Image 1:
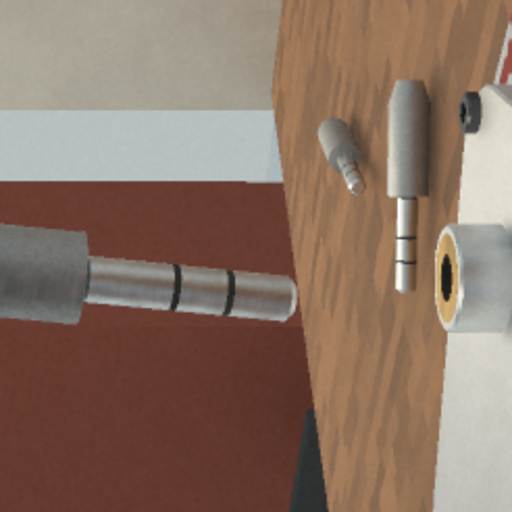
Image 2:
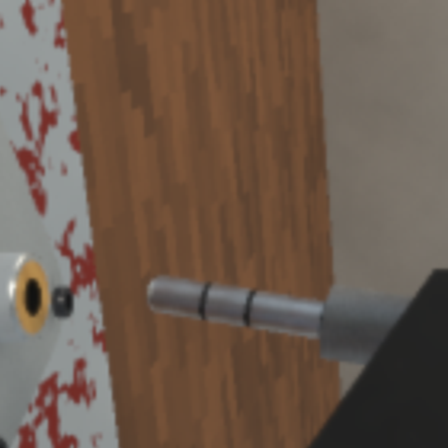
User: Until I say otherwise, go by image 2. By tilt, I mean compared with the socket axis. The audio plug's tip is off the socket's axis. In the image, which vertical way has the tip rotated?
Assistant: Up
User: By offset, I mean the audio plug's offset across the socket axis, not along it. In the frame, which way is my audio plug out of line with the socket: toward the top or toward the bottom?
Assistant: top
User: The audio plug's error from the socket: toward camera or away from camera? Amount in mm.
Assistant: Toward camera, 2.9 mm.
